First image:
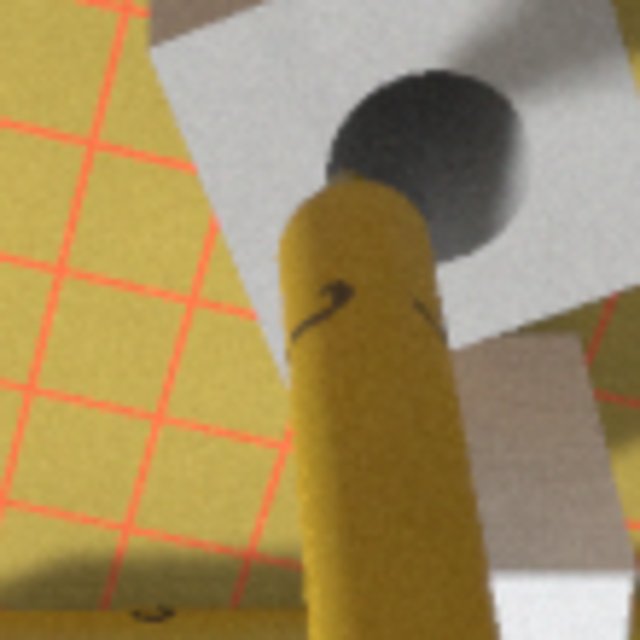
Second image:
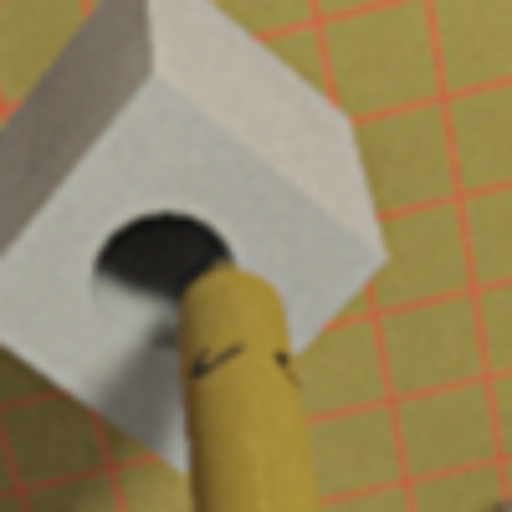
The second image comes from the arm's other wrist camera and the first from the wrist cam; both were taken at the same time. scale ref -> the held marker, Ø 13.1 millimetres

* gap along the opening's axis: 1.4 mm
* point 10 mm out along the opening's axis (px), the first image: [438, 219]

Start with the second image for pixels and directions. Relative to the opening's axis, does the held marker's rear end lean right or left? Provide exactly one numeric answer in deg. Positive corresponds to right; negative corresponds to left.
0
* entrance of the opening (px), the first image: [429, 170]
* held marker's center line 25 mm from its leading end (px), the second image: [235, 356]

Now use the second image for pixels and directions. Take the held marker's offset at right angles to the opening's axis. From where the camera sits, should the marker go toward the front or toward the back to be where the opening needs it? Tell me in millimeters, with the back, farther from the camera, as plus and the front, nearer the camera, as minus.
+2.4 mm

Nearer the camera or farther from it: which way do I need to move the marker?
Farther from it.
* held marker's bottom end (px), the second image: [222, 260]
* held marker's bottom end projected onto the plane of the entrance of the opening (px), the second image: [222, 255]
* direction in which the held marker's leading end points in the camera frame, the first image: [0.00, -0.65, 0.76]
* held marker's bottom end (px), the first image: [343, 171]
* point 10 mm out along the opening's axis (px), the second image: [167, 318]
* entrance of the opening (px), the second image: [164, 281]

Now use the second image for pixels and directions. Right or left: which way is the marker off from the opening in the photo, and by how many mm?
Right, 7.5 mm

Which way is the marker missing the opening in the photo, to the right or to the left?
It's missing it to the right.

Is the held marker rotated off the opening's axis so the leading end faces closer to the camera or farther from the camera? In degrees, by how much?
0°
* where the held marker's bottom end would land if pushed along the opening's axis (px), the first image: [342, 165]
